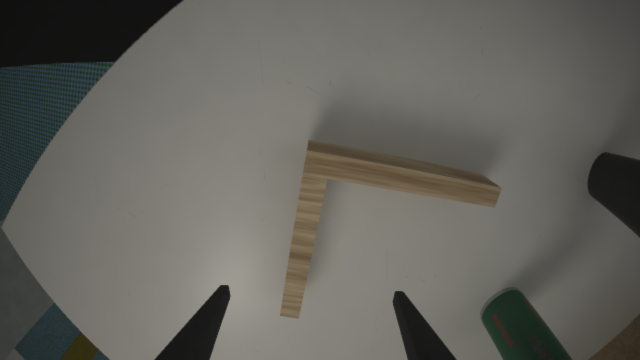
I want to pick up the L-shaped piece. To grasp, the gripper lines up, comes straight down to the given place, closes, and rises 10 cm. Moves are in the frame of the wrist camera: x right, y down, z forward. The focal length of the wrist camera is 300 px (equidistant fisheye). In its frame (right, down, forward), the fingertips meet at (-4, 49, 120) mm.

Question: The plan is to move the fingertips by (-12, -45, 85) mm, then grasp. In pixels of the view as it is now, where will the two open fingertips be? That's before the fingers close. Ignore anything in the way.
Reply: (246, 184) and (348, 188)

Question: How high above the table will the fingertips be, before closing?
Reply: 8 mm

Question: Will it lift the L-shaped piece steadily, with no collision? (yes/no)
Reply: yes

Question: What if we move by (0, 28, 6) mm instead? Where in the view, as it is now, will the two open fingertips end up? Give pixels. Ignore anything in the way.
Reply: (238, 339) and (386, 343)

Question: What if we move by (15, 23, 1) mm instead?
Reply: (267, 339) and (421, 338)

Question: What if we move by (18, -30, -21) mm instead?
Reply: (258, 233) and (457, 236)

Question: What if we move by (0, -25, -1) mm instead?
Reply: (226, 235) and (396, 241)

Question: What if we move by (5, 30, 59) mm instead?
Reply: (266, 303) and (376, 305)

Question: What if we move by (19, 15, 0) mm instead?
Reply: (273, 324) and (429, 323)

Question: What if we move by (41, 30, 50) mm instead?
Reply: (323, 308) and (434, 305)

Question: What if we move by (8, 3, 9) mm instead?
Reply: (252, 291) and (405, 294)
